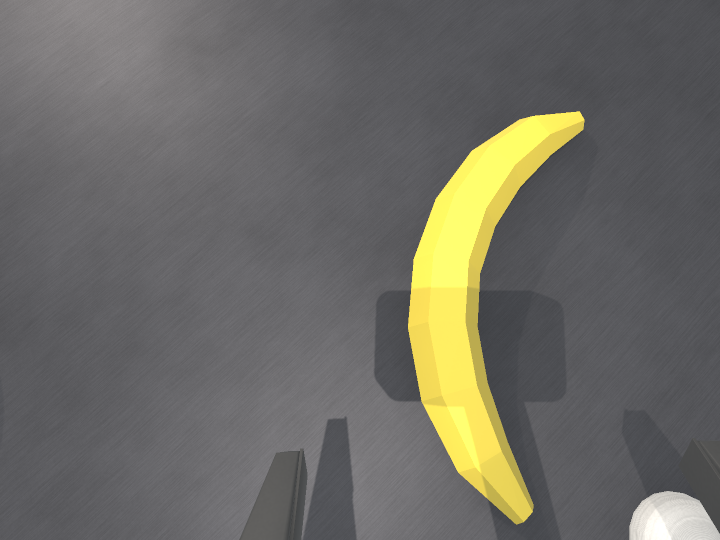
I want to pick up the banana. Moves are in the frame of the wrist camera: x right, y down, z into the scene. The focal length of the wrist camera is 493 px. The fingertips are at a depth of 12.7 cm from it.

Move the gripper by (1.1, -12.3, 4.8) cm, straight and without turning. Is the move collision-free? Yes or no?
Yes
